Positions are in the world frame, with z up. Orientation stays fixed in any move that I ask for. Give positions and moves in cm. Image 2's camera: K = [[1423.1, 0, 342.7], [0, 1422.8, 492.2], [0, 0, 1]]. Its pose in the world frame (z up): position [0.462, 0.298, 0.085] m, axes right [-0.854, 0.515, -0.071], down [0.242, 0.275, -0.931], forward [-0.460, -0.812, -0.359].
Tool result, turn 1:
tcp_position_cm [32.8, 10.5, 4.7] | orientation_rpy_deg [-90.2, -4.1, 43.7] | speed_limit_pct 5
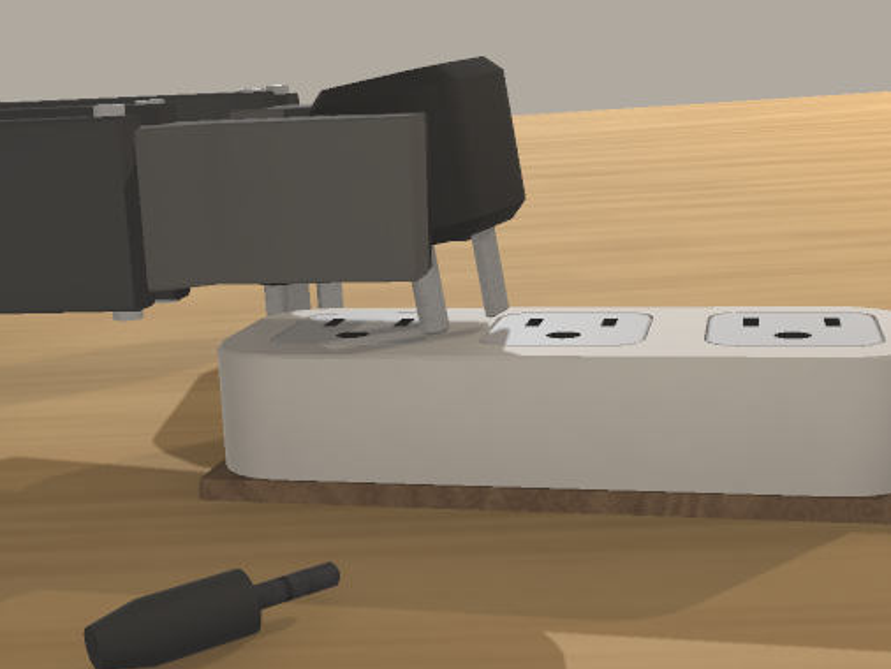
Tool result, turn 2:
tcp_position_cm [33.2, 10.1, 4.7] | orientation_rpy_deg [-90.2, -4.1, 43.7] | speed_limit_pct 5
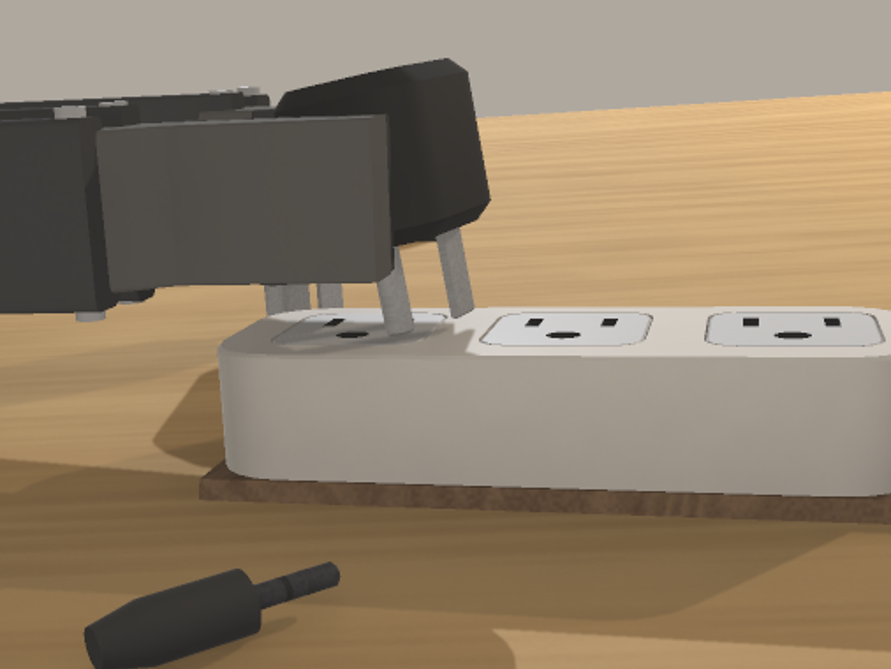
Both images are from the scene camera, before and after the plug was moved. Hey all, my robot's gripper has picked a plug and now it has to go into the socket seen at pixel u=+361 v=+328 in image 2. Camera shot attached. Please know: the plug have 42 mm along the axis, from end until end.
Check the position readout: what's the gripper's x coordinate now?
33.2
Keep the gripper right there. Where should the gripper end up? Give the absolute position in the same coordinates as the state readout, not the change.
[33.2, 10.1, 4.7]
